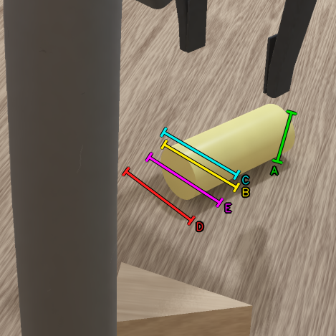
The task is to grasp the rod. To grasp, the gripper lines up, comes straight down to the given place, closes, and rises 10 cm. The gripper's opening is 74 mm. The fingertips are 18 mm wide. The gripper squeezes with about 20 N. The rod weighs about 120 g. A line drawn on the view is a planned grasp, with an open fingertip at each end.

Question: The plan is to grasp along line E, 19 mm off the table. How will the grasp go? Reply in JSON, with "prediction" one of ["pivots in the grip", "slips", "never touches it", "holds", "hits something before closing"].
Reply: {"prediction": "holds"}
